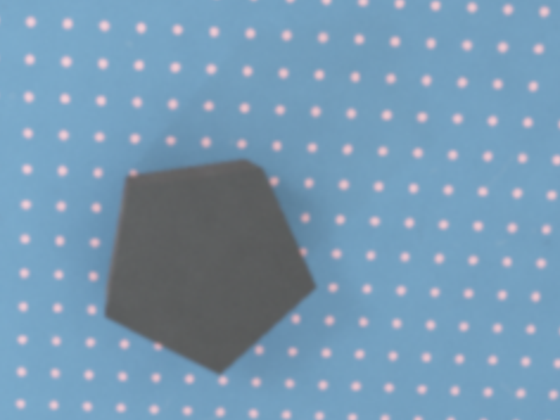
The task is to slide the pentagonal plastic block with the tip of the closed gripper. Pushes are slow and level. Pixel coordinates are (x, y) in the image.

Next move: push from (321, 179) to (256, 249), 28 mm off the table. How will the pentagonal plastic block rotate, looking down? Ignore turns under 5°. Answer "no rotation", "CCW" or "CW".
CW
